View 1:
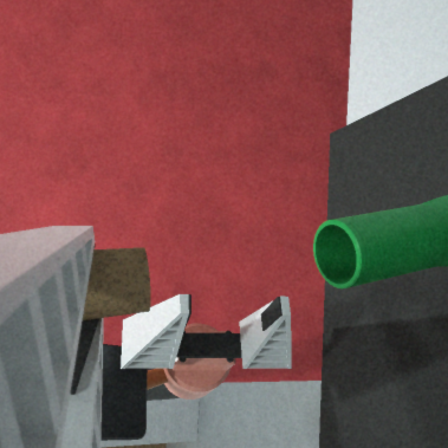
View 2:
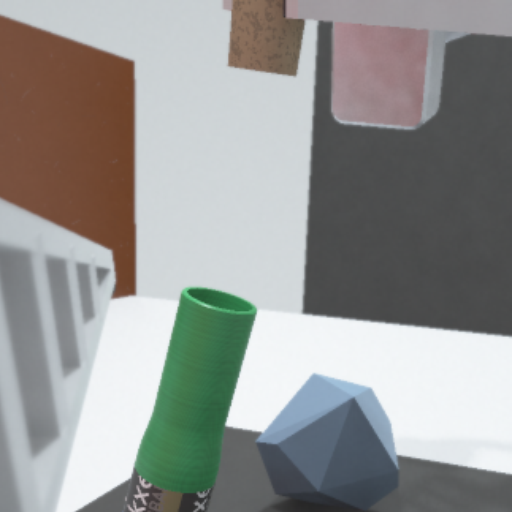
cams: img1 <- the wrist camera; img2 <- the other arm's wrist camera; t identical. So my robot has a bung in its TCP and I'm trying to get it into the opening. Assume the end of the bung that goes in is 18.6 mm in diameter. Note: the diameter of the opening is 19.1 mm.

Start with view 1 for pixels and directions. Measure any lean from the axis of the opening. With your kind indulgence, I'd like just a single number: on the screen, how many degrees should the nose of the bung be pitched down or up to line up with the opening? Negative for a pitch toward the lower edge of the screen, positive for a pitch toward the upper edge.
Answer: +6.1°
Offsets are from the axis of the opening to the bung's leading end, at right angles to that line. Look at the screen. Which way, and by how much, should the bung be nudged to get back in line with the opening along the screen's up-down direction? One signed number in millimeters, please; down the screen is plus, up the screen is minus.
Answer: +3.7 mm
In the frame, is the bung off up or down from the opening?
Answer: up
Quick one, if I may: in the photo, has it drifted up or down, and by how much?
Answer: Up, 3.7 mm
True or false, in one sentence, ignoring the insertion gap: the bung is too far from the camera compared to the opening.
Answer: True, it is too far from the camera.
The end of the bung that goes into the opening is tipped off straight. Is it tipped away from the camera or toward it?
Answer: toward
